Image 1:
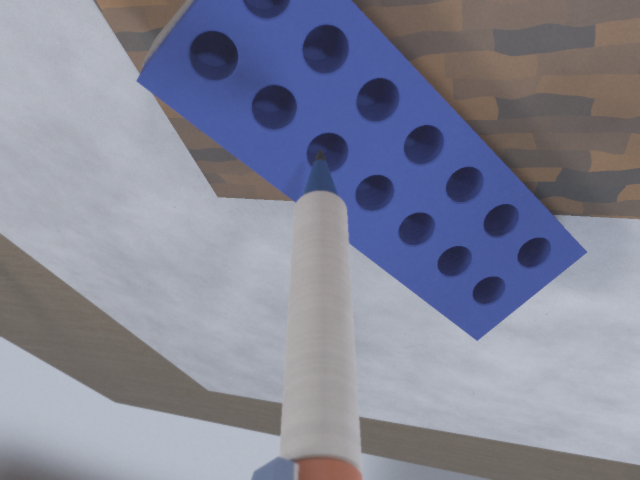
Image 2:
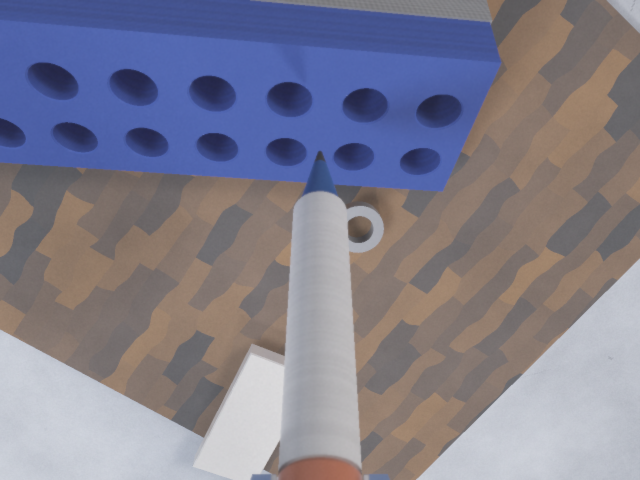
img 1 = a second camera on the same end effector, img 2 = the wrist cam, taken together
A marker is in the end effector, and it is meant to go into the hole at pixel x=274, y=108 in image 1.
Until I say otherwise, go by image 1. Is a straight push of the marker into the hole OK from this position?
No. Swing the marker's back end 11° right and 8° closer to the camera, pivoting on its leading end. Move the marker 10.0 mm left and 12.4 mm closer to the camera. Then push it straight in.
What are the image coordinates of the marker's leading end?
[320, 152]
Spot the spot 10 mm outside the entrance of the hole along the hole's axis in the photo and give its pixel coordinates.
[277, 117]
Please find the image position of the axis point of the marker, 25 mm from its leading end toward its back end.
[320, 198]
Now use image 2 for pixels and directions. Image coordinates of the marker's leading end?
[320, 152]
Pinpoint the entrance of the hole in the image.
[365, 107]
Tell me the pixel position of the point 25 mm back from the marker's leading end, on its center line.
[320, 198]
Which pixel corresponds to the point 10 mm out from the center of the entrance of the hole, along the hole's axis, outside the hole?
[366, 127]
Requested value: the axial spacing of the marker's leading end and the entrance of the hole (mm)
20.8
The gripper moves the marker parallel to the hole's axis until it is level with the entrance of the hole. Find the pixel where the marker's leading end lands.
[320, 109]
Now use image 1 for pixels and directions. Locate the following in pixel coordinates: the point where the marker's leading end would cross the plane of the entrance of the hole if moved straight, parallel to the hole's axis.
[311, 130]
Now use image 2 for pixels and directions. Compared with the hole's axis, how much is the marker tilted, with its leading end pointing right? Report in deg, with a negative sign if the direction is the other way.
-1
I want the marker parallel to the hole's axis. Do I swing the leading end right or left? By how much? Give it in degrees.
1° right
